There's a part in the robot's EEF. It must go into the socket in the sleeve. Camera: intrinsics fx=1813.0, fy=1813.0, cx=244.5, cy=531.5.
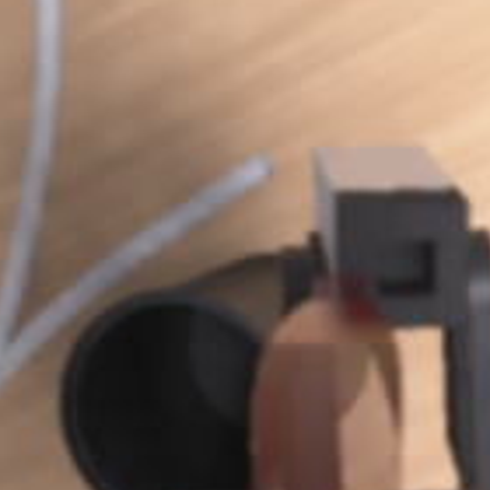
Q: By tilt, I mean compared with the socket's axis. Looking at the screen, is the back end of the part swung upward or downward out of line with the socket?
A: downward
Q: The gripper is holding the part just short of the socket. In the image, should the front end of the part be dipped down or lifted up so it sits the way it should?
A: down
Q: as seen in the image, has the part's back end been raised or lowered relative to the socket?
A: it's been lowered.
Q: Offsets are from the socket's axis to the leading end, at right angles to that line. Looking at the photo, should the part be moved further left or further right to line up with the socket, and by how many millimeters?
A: Further right, 5.7 mm
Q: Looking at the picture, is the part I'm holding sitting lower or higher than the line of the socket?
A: lower
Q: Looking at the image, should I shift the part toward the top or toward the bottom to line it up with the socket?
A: Shift it toward the top of the image.
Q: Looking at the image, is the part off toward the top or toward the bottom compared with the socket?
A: It's off toward the bottom of the image.
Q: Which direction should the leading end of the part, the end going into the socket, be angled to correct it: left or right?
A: left
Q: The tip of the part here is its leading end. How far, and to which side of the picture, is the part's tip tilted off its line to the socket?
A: 6.3° to the right
